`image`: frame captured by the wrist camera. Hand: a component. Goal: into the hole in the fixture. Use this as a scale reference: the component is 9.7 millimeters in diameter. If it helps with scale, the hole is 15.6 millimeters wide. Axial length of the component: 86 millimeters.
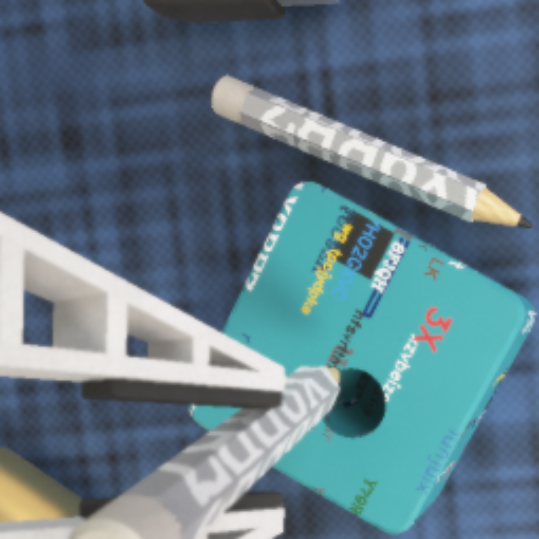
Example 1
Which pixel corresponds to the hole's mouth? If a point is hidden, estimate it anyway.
[351, 403]
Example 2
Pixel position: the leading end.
[337, 370]
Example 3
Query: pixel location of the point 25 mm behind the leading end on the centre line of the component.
[296, 404]
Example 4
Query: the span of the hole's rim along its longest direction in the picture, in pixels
71
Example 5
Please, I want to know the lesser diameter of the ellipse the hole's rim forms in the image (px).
67
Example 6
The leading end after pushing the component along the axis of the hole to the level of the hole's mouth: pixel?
[356, 366]
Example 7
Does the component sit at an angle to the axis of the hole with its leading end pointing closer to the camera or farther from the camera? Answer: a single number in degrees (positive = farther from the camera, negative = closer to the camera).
-2.7
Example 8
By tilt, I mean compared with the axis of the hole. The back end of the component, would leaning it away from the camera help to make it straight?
No
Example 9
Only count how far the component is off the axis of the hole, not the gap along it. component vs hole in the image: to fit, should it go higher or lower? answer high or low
low
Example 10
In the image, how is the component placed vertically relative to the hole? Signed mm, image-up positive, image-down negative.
+7.5 mm
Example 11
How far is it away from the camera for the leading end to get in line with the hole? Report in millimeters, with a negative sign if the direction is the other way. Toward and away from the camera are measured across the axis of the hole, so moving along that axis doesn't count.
3.3
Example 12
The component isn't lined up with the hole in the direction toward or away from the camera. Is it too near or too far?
Too near
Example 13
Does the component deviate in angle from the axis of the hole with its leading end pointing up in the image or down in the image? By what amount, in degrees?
10.5° up
